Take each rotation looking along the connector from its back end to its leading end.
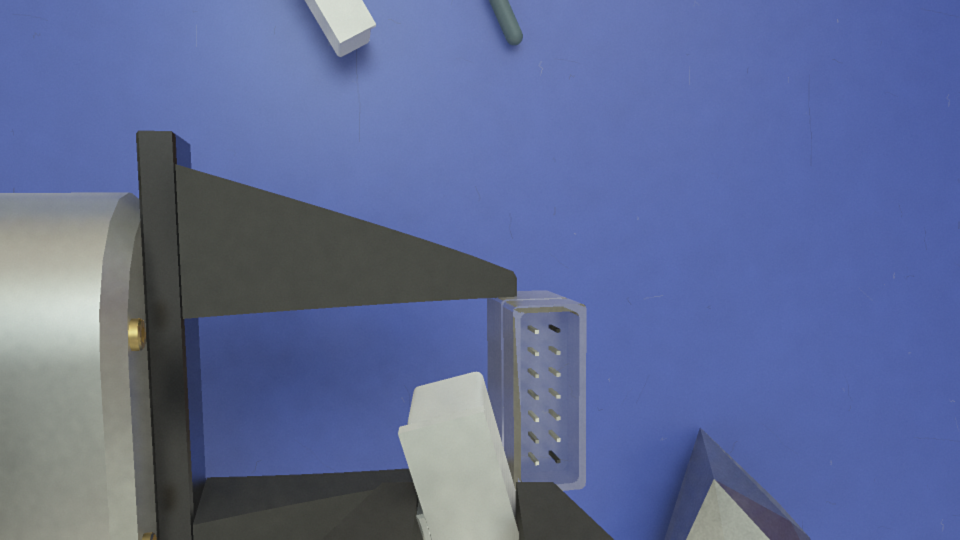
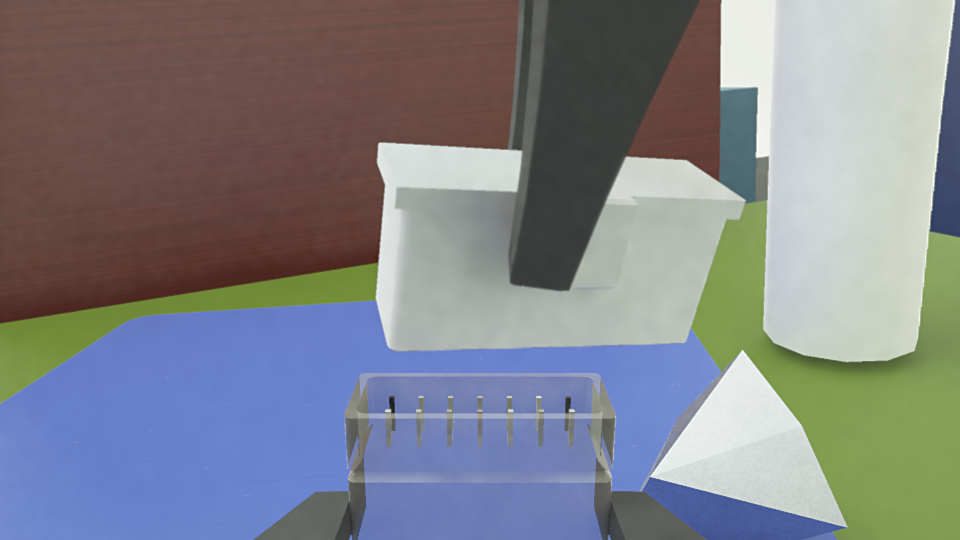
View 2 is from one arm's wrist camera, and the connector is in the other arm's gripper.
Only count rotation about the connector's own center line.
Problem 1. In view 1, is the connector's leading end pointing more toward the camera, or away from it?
away
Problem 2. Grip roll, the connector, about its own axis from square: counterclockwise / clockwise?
counterclockwise
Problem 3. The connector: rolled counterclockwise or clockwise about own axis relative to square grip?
counterclockwise
